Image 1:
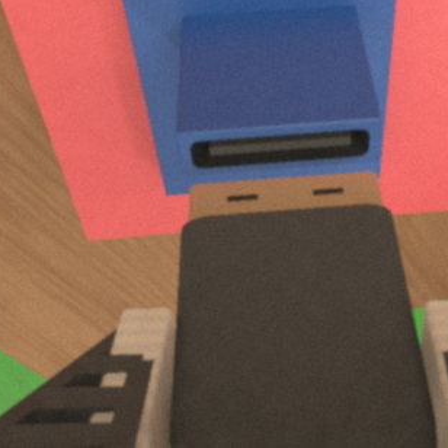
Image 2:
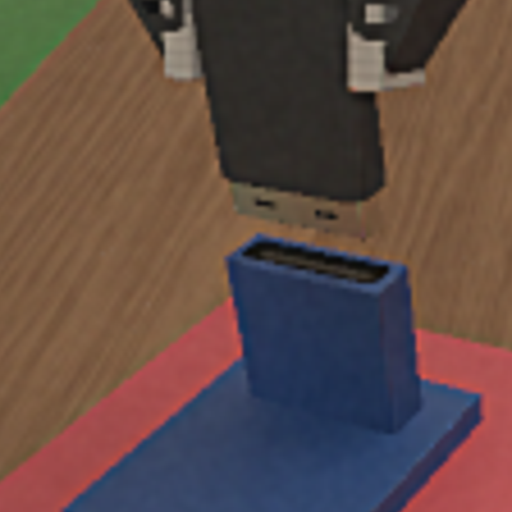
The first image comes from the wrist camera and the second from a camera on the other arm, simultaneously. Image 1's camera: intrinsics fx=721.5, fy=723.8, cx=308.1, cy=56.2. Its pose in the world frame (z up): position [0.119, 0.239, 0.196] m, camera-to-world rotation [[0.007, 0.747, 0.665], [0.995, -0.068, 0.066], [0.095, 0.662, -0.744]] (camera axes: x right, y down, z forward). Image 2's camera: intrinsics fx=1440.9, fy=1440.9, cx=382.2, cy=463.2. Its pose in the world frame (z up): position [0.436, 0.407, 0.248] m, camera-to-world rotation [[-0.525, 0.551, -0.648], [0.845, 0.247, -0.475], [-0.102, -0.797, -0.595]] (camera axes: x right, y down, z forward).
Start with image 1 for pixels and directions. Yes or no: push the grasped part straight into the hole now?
Yes. It's lined up and straight, so guide it straight in.

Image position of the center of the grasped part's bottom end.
x=284, y=190

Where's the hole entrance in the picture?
x=281, y=149

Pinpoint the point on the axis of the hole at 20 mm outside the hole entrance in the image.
x=288, y=237

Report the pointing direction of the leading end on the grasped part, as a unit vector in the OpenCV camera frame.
[-0.09, -0.66, 0.75]

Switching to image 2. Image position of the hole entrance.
x=314, y=261

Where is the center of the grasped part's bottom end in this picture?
x=308, y=219

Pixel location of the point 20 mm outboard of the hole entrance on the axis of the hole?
x=301, y=173

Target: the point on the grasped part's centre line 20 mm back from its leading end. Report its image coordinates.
x=294, y=127

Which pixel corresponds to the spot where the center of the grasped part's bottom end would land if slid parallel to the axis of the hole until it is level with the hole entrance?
x=314, y=261

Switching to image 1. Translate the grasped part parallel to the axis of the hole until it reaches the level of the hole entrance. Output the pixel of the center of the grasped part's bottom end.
x=281, y=149
